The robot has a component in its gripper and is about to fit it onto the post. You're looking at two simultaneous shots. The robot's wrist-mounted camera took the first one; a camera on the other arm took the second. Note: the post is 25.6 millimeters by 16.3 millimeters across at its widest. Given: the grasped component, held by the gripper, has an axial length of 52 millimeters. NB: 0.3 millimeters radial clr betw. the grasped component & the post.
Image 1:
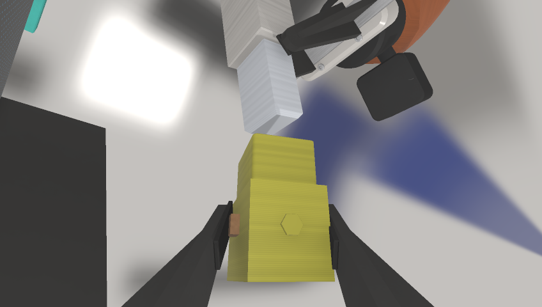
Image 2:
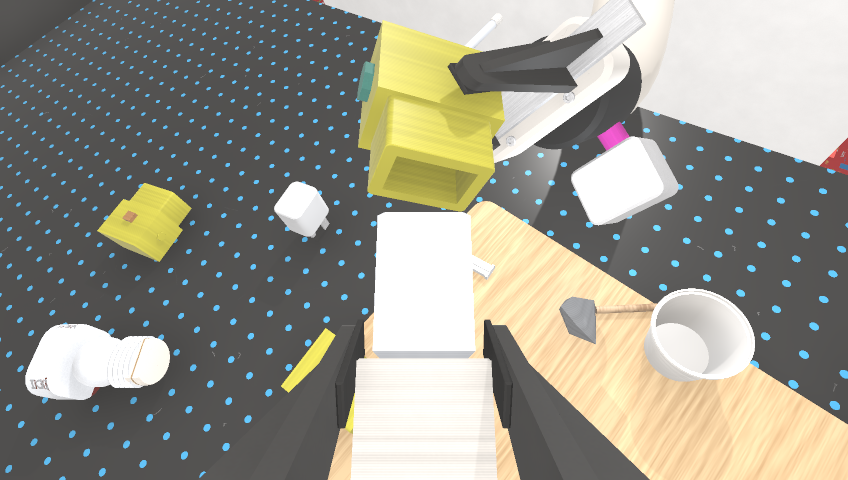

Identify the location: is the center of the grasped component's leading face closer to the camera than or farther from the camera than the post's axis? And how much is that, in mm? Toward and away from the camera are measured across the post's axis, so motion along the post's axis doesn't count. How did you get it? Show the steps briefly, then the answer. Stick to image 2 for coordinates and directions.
Image 2: leading end at [429, 181], post at [423, 220]
Image 1: leading end at [272, 153], post at [273, 126]
Let g be the gap along the axis, d the offset away from image 2's camera, and s the offset to the right in image 2
s ≈ 1.6 mm
In image 2 it looks 12.0 mm out along the axis: 0.93 g - 0.38 d = 12.0
In image 1 it looks -2.3 mm across the axis (right is positive): -0.76 d + 0.65 s = -2.3
Solving: g = 14.7 mm, d = 4.4 mm
=> farther, 4.4 mm
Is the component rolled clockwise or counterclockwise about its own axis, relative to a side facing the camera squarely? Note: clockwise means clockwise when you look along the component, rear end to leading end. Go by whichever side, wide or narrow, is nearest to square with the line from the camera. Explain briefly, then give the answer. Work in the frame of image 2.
Across its leading end, its midline runs from [375, 170] to [479, 192]
Square to the camera, that would run from [374, 182] to [484, 181]
So it's rolled about 20° counterclockwise
=> counterclockwise
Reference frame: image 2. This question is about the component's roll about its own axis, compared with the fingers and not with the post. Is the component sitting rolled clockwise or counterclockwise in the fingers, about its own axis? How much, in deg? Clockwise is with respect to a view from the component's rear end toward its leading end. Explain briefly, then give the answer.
Across its leading end, its midline runs from [375, 170] to [479, 192]
Square in the fingers, that would run from [382, 160] to [470, 200]
So it's rolled about 17° clockwise
=> clockwise, 17°
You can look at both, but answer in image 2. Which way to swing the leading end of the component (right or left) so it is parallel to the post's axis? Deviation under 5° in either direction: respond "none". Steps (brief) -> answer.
Leading end at [429, 181]
50 mm back along its center line: [428, 74]
If it were straight, that would be at [428, 55]
The difference has a component of 0.4 px left
At about 2.75 px/mm, that's 0.4 / 2.75 = 0.1 mm
Its rear end leans asin(0.1 / 50) = 0° that way
=> none
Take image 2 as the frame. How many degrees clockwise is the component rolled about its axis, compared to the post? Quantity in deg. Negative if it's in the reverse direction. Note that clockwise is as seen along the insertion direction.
-19
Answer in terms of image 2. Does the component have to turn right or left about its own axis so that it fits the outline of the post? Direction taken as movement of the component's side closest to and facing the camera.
left
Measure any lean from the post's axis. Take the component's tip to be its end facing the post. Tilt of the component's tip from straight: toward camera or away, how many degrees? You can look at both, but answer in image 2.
Toward, 10°
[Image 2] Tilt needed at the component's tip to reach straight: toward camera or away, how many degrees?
Away, 10°
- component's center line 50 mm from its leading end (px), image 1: [273, 275]
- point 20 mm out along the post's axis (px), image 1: [279, 166]
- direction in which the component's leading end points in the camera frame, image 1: [0.00, -0.91, 0.41]
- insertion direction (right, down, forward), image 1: [-0.14, -0.94, 0.31]
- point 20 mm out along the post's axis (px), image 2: [423, 160]
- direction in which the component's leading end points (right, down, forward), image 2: [0.00, 0.87, -0.50]
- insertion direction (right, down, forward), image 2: [0.00, 0.94, -0.33]
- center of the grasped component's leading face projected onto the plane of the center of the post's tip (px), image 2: [429, 225]
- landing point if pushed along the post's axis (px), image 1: [268, 123]
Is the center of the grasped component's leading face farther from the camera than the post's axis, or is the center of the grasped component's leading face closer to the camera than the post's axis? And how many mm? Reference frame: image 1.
closer, 4.1 mm
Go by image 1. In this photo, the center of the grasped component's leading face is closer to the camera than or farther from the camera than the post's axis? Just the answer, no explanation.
closer
